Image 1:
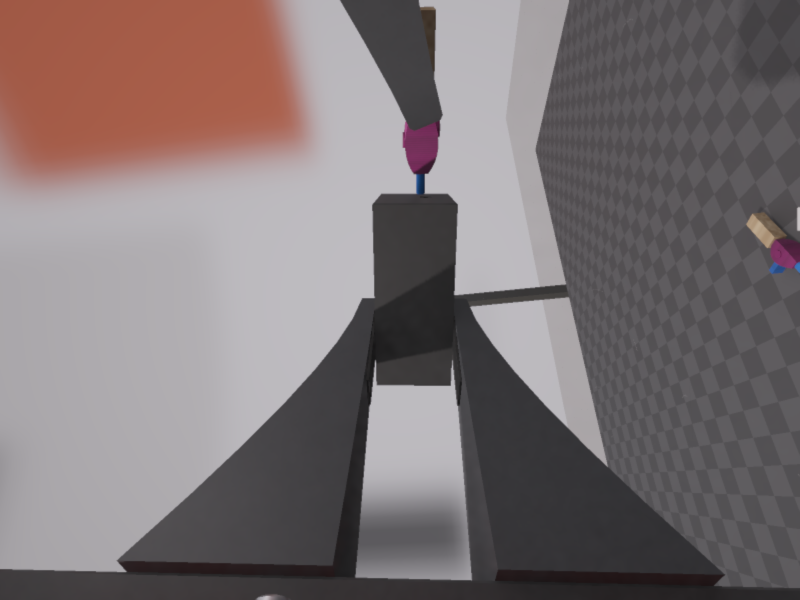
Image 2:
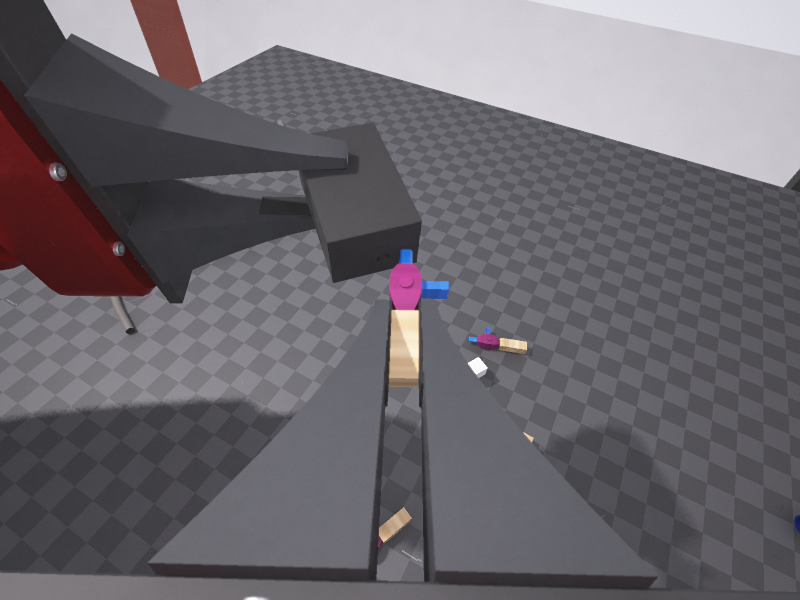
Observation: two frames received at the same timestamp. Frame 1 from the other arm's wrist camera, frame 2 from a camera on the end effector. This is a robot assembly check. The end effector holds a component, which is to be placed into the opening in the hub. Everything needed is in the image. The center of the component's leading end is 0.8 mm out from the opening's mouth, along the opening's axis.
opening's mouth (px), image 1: (425, 197)
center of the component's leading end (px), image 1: (420, 191)
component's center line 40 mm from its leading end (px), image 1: (421, 28)
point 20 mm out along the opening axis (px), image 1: (426, 117)
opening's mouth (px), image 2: (383, 257)
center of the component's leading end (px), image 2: (406, 251)
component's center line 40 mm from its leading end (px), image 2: (403, 369)
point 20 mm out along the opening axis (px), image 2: (404, 309)
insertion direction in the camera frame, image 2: [-0.33, -0.80, 0.50]
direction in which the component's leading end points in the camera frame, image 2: [0.02, -0.84, 0.55]
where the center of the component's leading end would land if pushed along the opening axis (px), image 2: (405, 249)
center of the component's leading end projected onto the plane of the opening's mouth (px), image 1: (420, 194)
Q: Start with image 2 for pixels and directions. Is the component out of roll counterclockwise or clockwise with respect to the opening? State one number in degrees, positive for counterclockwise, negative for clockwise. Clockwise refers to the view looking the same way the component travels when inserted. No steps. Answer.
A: 2.3
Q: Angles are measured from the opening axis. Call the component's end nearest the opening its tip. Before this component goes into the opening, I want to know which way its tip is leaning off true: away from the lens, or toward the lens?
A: Away from the lens
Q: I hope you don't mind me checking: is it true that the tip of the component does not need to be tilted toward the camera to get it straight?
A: No
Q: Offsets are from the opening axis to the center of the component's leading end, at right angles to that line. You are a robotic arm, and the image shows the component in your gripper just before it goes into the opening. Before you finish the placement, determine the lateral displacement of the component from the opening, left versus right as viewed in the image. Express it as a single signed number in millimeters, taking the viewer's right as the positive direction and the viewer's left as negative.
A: +7 mm
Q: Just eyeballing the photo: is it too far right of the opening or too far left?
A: It's too far right.
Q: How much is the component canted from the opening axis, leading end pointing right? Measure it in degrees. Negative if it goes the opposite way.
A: 19.4
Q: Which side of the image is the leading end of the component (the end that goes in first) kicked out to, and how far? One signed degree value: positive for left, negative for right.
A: -19.4°
